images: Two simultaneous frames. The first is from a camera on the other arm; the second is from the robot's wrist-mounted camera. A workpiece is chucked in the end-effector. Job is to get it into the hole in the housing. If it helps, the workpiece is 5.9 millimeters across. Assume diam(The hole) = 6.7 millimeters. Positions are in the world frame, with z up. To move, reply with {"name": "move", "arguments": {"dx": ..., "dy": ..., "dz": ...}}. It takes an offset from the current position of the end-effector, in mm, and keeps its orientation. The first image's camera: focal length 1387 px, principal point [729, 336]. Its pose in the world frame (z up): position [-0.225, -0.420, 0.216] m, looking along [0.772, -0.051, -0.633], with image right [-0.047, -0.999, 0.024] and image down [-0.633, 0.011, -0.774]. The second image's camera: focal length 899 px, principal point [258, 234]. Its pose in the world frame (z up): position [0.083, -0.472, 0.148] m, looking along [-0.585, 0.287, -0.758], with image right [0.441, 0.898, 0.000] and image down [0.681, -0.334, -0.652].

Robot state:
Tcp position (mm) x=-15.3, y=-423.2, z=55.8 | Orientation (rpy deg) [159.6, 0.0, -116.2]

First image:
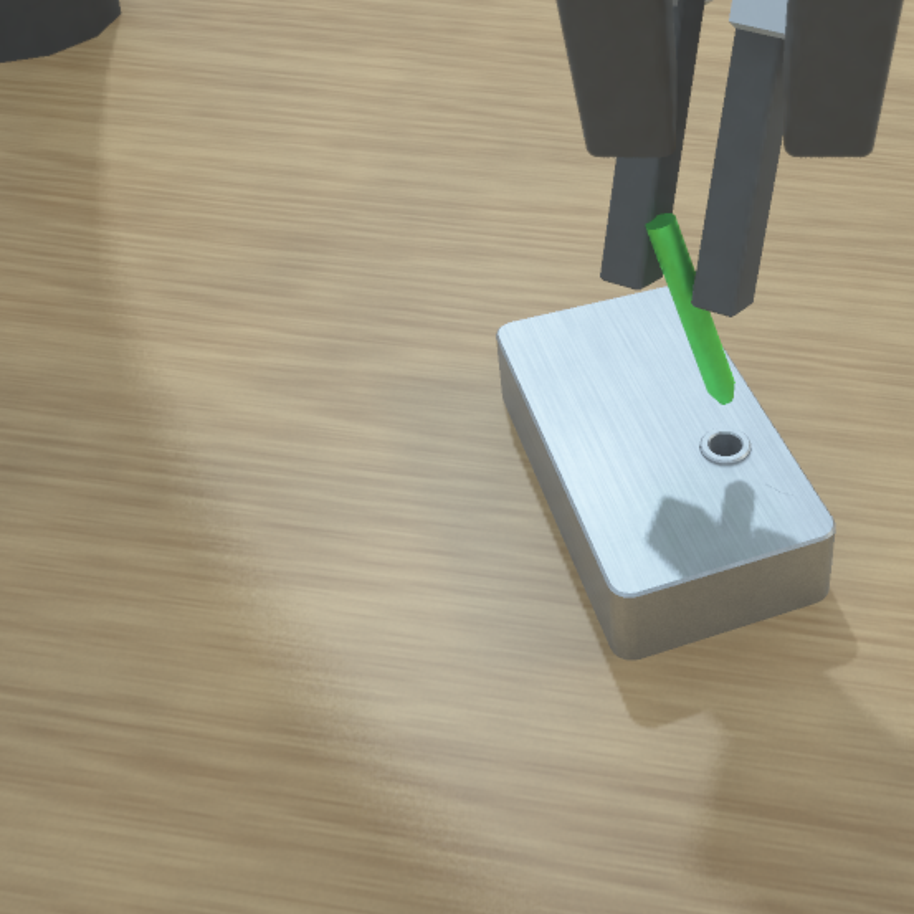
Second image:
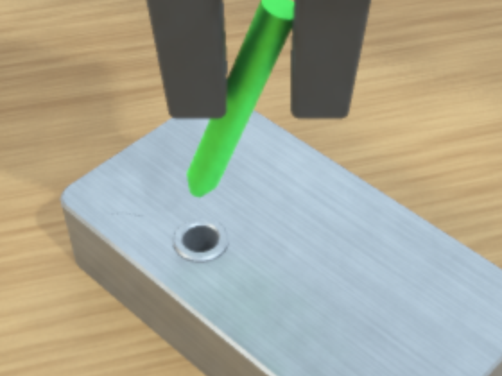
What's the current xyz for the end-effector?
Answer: x=-15.3, y=-423.2, z=55.8
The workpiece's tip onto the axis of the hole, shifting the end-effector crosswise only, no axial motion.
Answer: {"name": "move", "arguments": {"dx": 0.4, "dy": -0.1, "dz": 0.0}}
